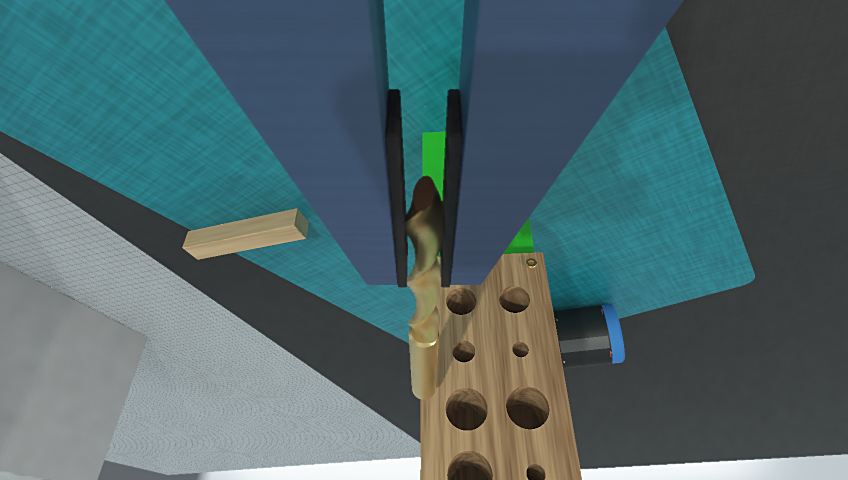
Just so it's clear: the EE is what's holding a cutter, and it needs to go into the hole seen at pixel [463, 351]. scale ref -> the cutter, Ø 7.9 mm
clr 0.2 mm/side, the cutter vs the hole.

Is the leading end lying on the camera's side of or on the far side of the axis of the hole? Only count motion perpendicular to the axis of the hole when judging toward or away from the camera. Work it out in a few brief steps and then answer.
Leading end at (423, 388), hole at (463, 351)
Gap along the axis ≈ 7.5 mm
Pushed straight in, it lands at (425, 395)
Its miss has a component of 39.3 px towards the camera
Scale that way ≈ 2.76 px/mm
Offset = 39.3 / 2.76 = 14.2 mm
Answer: camera's side
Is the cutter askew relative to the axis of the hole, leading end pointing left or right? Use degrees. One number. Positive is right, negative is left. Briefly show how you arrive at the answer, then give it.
Leading end at (423, 388)
50 mm back along its center line: (423, 321)
If it were straight, that would be at (407, 322)
The difference has a component of 16.0 px right
At about 4.03 px/mm, that's 16.0 / 4.03 = 4.0 mm
Its back end leans asin(4.0 / 50) = 5° that way, so its leading end points left
Answer: -5
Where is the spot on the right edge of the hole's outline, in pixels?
(475, 349)
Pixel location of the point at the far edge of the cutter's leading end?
(422, 379)
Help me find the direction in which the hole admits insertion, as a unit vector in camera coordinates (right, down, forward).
[0.08, 0.58, 0.81]
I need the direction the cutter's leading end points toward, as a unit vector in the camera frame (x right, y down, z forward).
[0.00, 0.58, 0.81]
